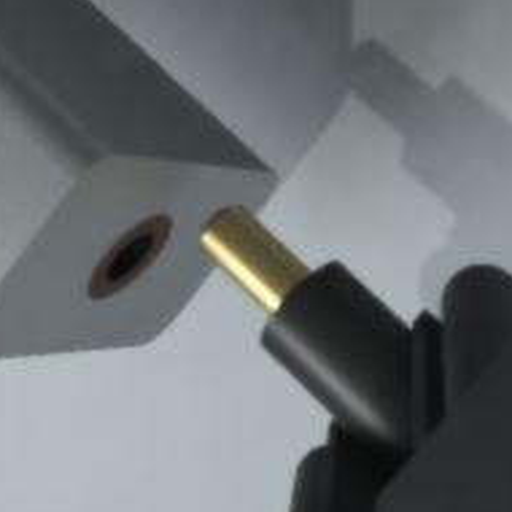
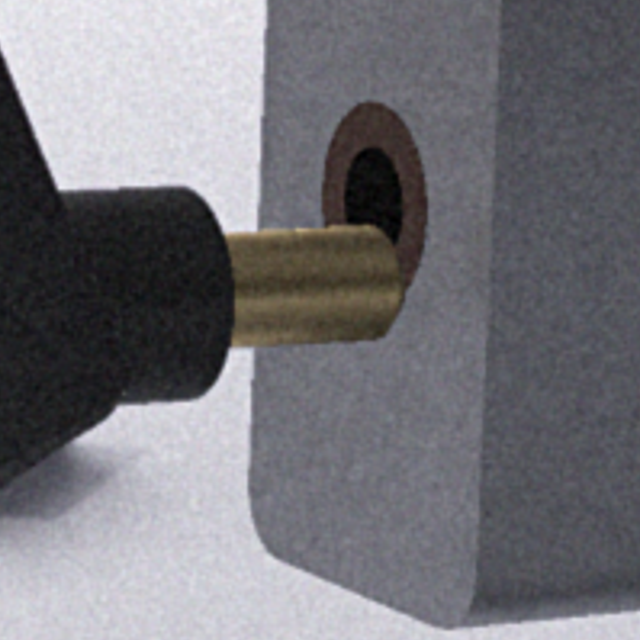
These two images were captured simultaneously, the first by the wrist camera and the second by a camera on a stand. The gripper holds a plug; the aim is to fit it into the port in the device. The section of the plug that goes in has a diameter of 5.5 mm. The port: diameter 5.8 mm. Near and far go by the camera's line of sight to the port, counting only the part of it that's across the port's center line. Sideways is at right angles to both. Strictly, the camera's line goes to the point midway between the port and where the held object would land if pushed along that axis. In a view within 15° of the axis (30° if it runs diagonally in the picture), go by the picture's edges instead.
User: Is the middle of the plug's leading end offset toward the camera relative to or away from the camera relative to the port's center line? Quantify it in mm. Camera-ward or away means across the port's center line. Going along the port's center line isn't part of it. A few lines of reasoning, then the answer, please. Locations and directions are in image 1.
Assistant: Image 1: leading end at (216, 222), port at (130, 257)
Image 2: leading end at (385, 282), port at (374, 204)
Let g be the gap along the axis, d the offset away from image 1's camera, and s the offset downward in image 1
s ≈ -7.7 mm
In image 1 it looks 3.3 mm out along the axis: 0.93 g + 0.36 d + 0.01 s = 3.3
In image 2 it looks 3.8 mm across the axis (down is positive): 0.89 d - 0.46 s = 3.8
Solving: g = 3.5 mm, d = 0.3 mm
Answer: away, 0.3 mm

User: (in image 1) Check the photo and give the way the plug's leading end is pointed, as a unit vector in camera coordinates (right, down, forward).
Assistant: [-0.68, -0.61, 0.40]

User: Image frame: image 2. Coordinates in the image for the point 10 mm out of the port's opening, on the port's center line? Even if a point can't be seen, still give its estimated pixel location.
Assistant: (196, 212)

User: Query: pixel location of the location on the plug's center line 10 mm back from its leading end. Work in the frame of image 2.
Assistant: (201, 292)

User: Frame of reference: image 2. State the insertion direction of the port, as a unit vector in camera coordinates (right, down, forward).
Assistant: [0.88, -0.03, 0.48]

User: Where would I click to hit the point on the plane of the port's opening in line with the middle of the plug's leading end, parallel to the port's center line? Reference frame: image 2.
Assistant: (447, 279)

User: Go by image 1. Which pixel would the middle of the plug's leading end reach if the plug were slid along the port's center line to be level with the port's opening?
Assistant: (190, 197)
